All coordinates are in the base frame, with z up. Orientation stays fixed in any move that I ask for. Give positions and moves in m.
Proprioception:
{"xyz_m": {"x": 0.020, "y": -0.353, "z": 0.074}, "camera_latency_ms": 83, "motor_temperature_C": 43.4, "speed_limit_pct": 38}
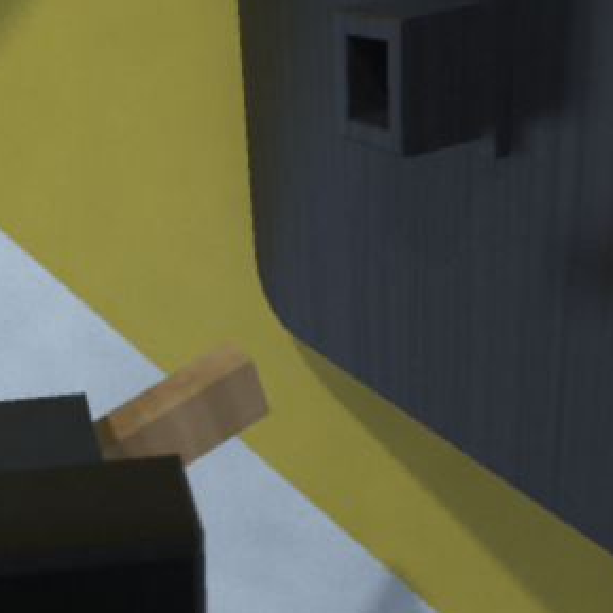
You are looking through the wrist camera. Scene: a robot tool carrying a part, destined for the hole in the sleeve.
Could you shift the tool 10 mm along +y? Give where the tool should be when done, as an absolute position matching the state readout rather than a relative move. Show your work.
Now at {"x": 0.020, "y": -0.353, "z": 0.074}
Move by {"x": 0.000, "y": 0.010, "z": 0.000}
x: 0.020 + 0.000 = 0.020
y: -0.353 + 0.010 = -0.343
z: 0.074 + 0.000 = 0.074
Final answer: {"x": 0.020, "y": -0.343, "z": 0.074}
